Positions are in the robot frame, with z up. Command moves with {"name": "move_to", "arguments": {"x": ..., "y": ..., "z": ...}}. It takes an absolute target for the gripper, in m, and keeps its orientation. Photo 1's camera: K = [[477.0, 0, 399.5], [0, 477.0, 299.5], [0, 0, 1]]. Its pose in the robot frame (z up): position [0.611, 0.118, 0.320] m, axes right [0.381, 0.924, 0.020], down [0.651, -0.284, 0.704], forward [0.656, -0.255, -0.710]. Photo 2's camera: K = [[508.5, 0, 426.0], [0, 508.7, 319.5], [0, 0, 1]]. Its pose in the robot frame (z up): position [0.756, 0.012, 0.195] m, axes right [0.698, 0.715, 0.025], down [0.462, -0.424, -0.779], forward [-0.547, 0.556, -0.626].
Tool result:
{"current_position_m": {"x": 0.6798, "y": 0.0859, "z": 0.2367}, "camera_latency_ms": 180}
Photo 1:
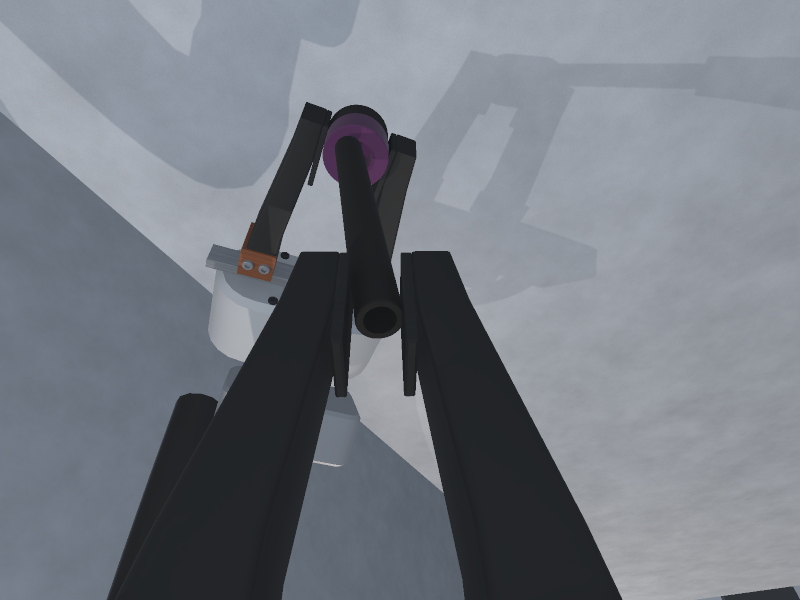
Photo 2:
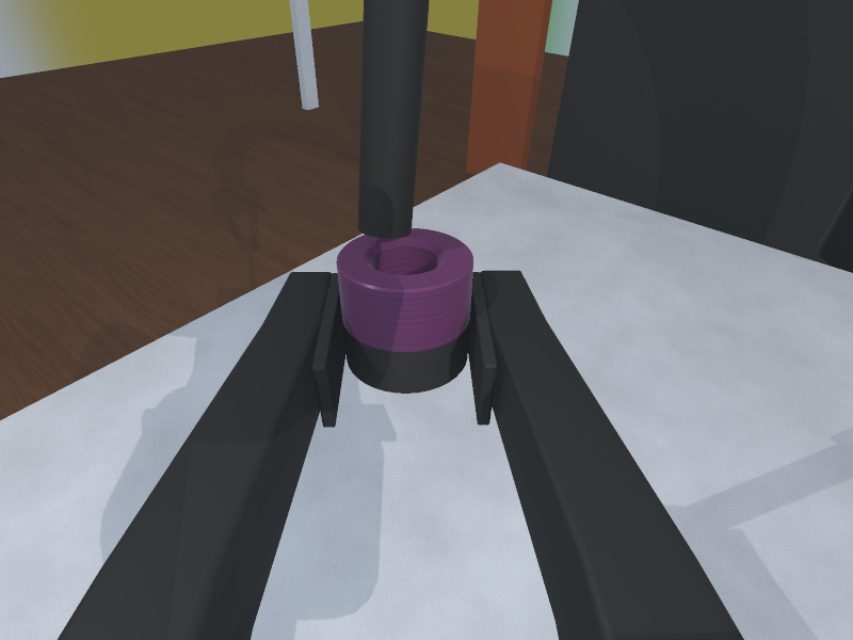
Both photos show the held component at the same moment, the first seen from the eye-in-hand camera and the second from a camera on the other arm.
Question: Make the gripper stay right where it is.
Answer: {"name": "move_to", "arguments": {"x": 0.6798, "y": 0.0859, "z": 0.2367}}
